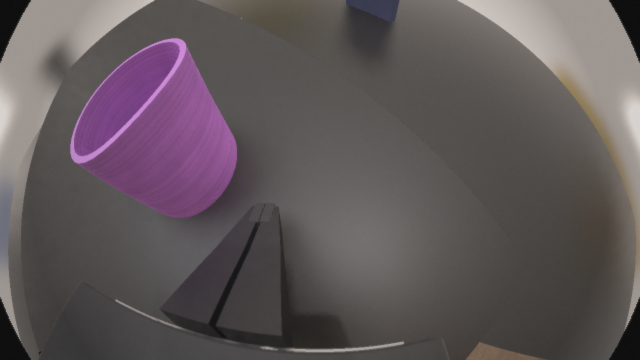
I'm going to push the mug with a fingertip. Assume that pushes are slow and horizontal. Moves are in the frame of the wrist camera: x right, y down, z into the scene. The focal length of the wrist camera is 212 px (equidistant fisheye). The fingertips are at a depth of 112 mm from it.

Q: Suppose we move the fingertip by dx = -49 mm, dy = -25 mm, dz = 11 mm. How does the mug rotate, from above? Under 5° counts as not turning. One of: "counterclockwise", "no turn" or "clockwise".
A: no turn
